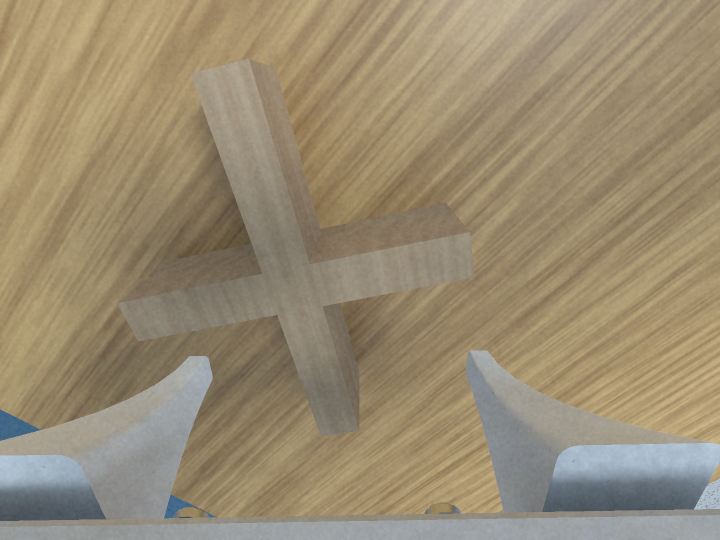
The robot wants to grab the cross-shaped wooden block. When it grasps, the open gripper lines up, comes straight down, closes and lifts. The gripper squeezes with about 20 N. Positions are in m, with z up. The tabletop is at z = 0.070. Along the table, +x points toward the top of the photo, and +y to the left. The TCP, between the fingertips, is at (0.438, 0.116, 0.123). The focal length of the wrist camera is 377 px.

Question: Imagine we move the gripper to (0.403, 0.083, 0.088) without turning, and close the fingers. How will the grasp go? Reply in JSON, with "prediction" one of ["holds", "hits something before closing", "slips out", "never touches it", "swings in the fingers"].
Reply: {"prediction": "hits something before closing"}

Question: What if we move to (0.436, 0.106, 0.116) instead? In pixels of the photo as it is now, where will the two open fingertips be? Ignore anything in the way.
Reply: (257, 358) and (497, 353)

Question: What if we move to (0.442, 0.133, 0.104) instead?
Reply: (174, 316) and (397, 312)

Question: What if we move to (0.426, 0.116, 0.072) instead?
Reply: (260, 307) and (430, 303)

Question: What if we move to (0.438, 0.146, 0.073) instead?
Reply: (180, 282) and (356, 278)

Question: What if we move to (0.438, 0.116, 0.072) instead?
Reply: (257, 282) and (432, 278)

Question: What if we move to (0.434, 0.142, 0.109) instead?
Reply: (142, 348) and (366, 343)
